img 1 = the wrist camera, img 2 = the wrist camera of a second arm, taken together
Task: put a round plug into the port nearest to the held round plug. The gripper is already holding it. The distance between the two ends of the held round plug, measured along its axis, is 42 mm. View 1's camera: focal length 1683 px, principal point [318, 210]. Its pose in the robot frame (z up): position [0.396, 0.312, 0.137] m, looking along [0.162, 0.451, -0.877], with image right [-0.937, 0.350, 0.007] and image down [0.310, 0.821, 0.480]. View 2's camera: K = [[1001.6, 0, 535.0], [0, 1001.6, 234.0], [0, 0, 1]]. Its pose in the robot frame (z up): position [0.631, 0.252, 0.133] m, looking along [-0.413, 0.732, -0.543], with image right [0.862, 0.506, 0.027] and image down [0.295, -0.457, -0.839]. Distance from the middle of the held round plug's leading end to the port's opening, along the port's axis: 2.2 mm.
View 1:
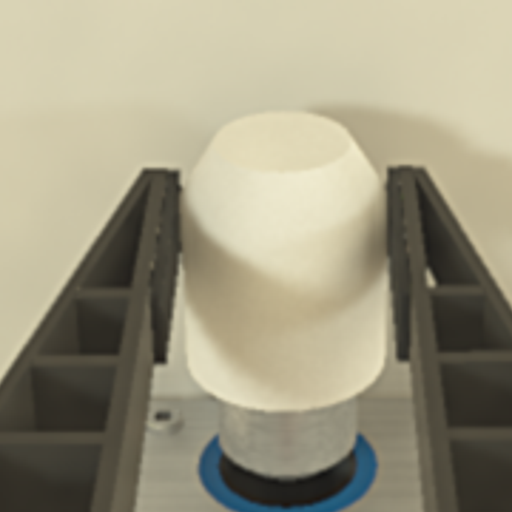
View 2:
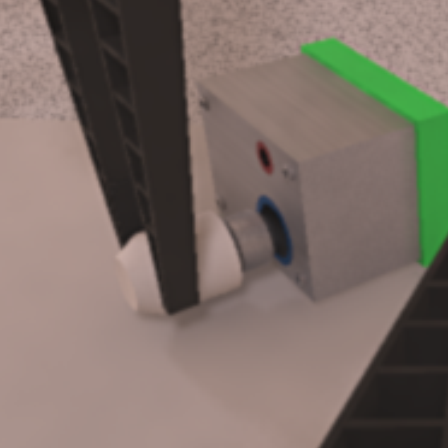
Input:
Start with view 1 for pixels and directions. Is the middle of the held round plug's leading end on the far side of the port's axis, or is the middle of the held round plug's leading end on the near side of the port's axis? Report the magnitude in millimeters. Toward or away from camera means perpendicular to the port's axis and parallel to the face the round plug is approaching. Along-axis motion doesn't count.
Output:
0 mm
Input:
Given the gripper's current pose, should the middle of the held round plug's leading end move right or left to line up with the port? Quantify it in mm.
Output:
0 mm
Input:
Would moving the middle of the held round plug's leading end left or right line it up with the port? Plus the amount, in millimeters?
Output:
0 mm
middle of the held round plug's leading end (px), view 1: [287, 449]
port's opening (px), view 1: [287, 464]
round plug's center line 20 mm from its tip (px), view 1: [285, 310]
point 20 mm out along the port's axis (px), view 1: [285, 327]
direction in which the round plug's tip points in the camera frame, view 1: [0.00, 0.88, 0.48]
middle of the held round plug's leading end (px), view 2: [267, 233]
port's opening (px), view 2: [274, 230]
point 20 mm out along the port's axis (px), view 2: [210, 253]
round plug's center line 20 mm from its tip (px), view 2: [202, 256]
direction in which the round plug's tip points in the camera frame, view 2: [0.77, -0.33, 0.54]
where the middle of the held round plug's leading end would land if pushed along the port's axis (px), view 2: [274, 231]
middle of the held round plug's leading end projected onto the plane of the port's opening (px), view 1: [287, 463]
